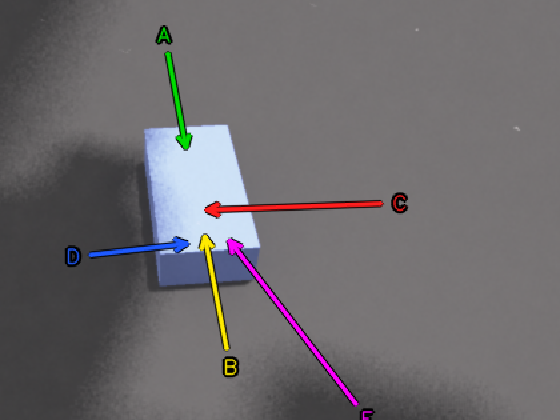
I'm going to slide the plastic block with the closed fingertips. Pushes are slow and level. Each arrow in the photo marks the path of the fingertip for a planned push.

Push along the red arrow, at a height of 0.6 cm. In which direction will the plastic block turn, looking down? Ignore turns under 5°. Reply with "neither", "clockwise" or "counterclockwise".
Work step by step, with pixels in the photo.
The push goes from [380, 203] to [207, 210].
In the photo, it goes mostly left.
The center of mass is at [195, 199].
The push's line passes below the center of mass.
Pushing left, below the center of mass, turns it clockwise.
Answer: clockwise
